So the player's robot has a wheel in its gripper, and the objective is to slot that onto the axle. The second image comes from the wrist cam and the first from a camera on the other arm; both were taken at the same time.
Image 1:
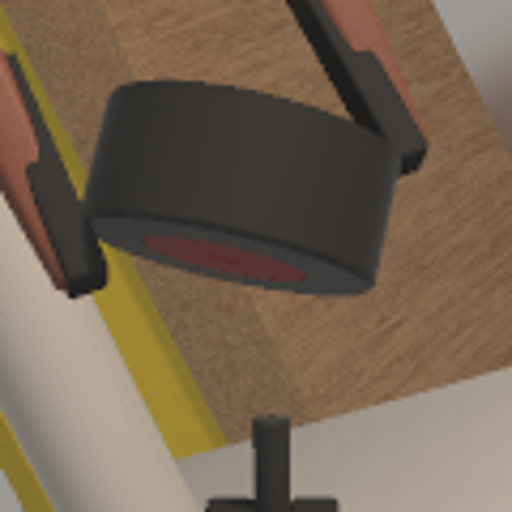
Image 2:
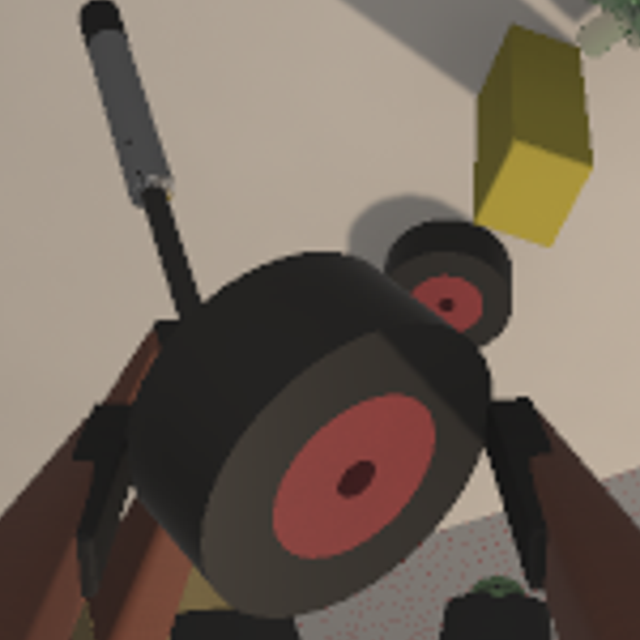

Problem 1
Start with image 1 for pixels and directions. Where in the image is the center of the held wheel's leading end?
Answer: [224, 259]

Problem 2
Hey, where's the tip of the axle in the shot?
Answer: [271, 419]

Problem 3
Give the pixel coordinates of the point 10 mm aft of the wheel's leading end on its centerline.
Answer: [240, 189]

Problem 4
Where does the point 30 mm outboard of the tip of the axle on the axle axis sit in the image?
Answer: [268, 165]

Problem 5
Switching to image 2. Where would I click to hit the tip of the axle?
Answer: [226, 421]

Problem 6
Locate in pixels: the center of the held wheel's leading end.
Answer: [270, 396]

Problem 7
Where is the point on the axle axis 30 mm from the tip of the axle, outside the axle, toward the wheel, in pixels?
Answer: [285, 593]

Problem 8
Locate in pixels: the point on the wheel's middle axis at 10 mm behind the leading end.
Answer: [316, 440]

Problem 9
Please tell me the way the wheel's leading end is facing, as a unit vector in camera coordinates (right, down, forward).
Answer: [-0.58, -0.39, 0.71]

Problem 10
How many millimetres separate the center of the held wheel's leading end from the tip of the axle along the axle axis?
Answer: 15.9 mm

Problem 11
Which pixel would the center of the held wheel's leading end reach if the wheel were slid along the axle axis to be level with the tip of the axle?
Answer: [236, 303]

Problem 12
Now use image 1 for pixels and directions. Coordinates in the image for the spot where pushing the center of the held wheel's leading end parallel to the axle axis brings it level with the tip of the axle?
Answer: [226, 374]

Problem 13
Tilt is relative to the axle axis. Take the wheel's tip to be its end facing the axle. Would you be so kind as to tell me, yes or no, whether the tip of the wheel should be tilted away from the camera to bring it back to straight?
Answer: Yes

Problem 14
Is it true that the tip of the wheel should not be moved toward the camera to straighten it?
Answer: Yes

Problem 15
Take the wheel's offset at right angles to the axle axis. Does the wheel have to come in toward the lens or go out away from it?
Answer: in

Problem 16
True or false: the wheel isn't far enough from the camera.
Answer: False

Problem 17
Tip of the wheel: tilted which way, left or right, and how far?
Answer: 13° to the left

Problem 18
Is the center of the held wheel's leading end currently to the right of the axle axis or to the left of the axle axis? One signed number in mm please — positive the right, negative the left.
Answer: -5.6

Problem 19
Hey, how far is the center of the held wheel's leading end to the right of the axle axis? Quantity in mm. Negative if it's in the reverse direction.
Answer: -5.6

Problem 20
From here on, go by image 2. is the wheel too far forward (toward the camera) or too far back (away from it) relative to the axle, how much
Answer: too far forward, 25.2 mm

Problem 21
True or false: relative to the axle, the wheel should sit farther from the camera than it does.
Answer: True
